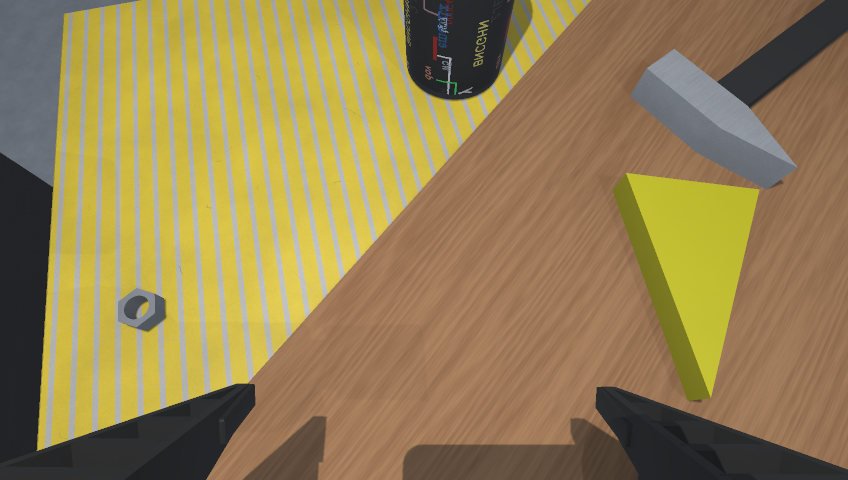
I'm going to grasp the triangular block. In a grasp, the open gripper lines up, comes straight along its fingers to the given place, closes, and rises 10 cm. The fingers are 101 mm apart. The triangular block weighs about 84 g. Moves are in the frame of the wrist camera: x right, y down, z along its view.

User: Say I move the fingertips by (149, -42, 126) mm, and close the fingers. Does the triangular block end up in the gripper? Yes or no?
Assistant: Yes

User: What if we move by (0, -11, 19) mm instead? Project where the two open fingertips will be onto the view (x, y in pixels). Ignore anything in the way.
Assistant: (275, 341) and (574, 344)

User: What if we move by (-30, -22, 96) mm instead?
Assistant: (265, 288) and (464, 289)

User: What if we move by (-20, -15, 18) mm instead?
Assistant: (215, 331) and (516, 333)

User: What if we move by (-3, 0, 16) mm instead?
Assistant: (263, 377) and (568, 380)

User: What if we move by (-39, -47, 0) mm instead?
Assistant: (125, 237) and (464, 239)

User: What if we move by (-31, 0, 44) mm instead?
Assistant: (218, 356) and (475, 358)

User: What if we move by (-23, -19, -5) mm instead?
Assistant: (168, 334) and (521, 337)
